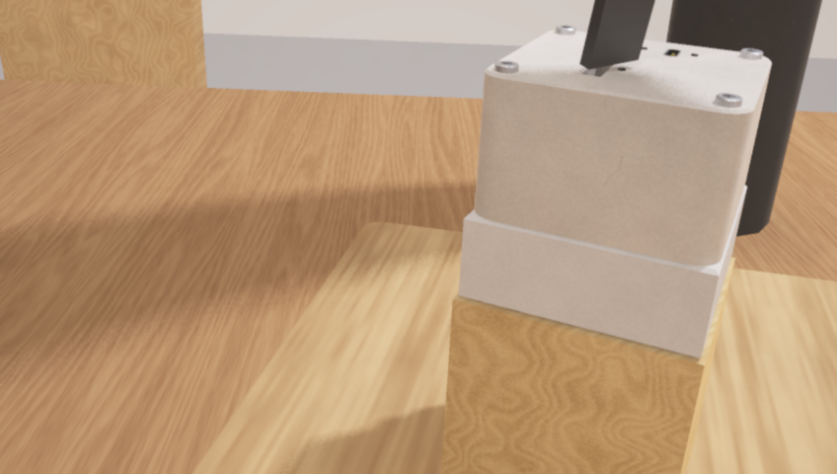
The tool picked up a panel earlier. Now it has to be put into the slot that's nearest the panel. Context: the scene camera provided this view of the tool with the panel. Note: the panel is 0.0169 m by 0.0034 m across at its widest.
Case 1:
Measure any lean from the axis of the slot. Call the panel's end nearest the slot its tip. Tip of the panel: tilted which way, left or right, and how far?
6° to the left
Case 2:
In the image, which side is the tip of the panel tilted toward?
Left
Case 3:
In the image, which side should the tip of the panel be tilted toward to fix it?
Right
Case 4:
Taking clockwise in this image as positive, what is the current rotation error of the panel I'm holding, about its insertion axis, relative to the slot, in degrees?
+31°
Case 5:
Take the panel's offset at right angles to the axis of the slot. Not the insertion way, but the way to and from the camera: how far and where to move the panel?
2.7 mm farther from the camera
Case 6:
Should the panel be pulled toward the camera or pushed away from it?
pushed
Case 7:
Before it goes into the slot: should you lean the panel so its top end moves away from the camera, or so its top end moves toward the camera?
away
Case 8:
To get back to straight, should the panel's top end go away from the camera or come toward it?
Away
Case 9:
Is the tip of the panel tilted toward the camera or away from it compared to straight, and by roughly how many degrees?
Away from the camera, 9°
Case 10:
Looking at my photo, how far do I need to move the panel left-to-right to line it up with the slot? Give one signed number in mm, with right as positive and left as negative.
-2.5 mm
